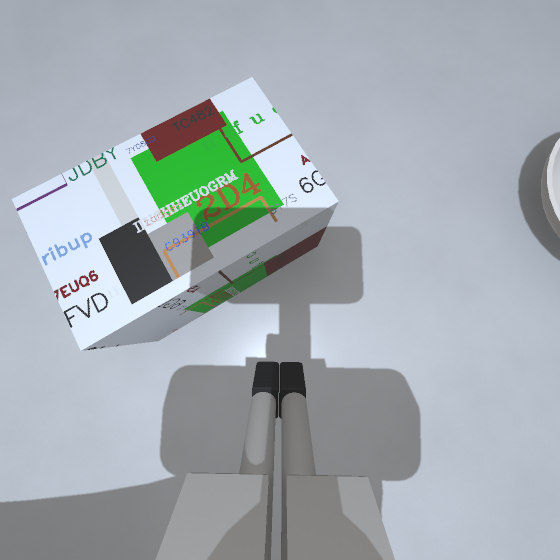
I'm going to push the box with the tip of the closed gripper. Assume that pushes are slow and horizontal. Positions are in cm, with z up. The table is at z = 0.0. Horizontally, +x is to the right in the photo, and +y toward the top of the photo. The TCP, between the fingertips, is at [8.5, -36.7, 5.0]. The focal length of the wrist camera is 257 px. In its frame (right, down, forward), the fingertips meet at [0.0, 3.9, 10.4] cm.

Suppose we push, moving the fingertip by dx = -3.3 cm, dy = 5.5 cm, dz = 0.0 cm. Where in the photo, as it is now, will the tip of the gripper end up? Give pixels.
[205, 244]

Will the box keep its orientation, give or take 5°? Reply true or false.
true
